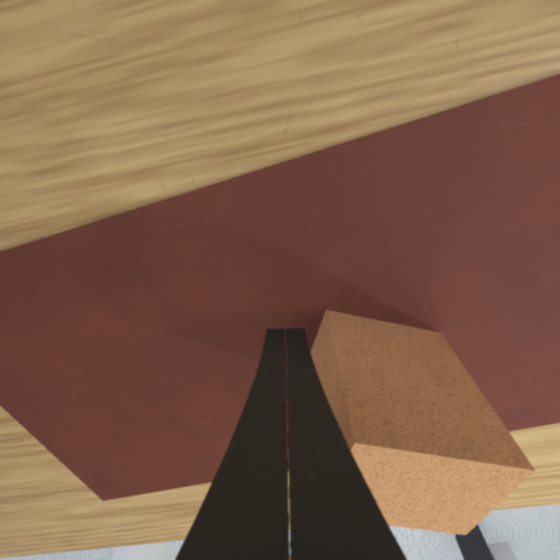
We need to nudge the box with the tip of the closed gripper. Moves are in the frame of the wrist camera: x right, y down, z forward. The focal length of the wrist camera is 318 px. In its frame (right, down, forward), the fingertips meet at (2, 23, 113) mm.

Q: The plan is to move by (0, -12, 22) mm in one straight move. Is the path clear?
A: Yes.

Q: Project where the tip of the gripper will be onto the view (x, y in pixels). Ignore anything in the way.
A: (285, 306)

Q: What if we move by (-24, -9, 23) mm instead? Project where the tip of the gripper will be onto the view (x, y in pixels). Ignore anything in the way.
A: (228, 314)

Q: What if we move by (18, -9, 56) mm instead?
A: (318, 307)

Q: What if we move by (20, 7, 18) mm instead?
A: (334, 354)
